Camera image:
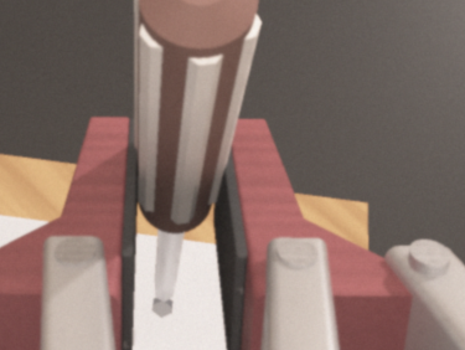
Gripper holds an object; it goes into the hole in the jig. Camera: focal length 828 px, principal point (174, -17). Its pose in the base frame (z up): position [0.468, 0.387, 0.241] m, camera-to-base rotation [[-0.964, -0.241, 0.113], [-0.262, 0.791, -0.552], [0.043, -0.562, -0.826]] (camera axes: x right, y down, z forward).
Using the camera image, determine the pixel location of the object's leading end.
(164, 291)
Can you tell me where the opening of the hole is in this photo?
(162, 305)
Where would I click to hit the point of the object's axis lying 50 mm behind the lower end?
(172, 219)
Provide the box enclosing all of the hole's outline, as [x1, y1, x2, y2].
[152, 294, 172, 317]
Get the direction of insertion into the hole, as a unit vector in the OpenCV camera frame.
[-0.04, 0.56, 0.83]
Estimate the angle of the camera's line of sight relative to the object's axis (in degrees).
13 degrees
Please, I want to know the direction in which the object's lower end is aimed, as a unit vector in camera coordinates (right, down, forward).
[-0.04, 0.55, 0.83]
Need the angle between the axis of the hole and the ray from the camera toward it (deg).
13 degrees
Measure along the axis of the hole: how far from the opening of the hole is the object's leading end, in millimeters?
Can't tell exactly from nearly end-on: roughly 3 to 24 mm. A look from the side would settle it.
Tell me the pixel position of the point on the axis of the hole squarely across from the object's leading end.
(163, 298)
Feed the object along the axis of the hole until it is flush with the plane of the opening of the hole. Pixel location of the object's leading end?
(163, 298)
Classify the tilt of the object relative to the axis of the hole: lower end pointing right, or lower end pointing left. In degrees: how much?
0 degrees
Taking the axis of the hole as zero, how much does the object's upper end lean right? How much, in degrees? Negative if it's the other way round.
0
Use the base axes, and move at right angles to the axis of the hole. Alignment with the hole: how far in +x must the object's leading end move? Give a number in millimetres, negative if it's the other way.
-0.3
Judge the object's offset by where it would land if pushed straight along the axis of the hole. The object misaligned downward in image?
No
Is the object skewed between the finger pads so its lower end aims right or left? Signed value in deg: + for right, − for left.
0
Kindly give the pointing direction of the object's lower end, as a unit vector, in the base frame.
[0.00, -0.01, -1.00]
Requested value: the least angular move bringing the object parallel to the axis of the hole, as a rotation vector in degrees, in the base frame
[1, 0, 0]
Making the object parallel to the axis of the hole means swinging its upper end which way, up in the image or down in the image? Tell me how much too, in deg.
up, 1 degree
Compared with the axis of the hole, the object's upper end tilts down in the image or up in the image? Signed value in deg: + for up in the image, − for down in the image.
-1
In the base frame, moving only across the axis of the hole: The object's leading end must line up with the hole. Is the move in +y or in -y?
+y
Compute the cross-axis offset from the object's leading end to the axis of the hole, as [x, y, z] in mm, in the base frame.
[-0.3, 1.7, 0.0]
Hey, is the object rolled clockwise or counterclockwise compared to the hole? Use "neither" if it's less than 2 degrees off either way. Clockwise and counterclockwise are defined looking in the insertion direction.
counterclockwise
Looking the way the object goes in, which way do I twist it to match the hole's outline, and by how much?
Clockwise, 7°
